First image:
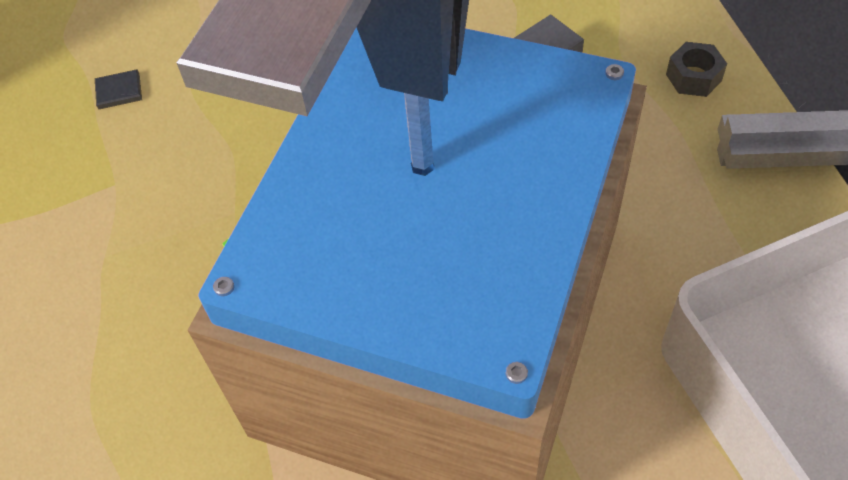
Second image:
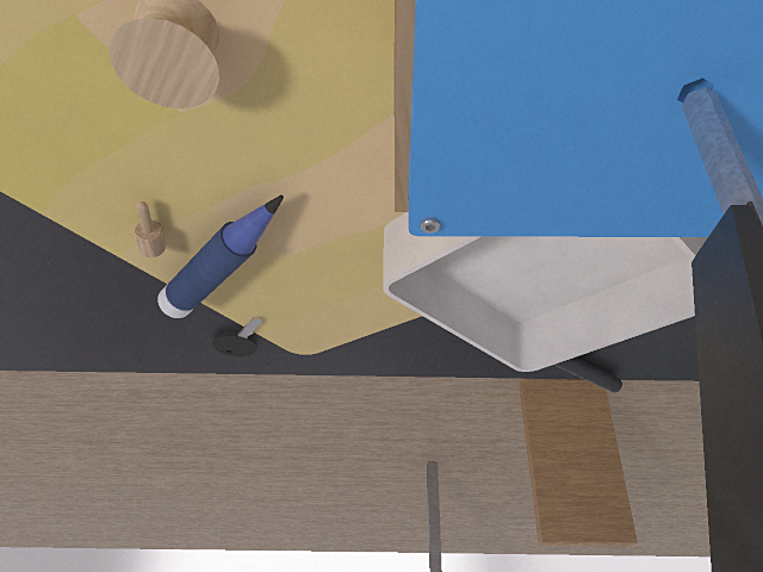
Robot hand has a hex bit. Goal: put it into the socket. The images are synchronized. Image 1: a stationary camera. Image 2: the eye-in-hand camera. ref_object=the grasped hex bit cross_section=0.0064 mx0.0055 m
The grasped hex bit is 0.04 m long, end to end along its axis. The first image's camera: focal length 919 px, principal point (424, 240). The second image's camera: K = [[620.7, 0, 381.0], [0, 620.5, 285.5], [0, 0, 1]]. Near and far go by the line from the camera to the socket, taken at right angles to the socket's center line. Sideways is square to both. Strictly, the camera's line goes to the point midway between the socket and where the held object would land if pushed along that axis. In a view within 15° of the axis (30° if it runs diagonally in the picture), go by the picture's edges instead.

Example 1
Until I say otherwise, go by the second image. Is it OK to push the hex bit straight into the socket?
Yes. It's lined up and straight, so push it straight in.
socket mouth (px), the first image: (422, 166)
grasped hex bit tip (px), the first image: (422, 161)
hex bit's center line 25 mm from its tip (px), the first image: (416, 97)
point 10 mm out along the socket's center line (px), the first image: (420, 142)
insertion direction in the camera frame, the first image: [0.05, 0.55, 0.83]
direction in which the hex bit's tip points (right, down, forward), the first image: [0.06, 0.55, 0.83]
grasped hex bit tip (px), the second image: (698, 98)
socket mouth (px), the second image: (695, 92)
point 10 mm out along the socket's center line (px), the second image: (709, 126)
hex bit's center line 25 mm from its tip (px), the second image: (737, 192)
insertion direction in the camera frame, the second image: [0.01, -0.83, 0.56]
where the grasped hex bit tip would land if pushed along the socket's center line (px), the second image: (695, 92)
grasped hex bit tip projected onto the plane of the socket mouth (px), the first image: (422, 166)
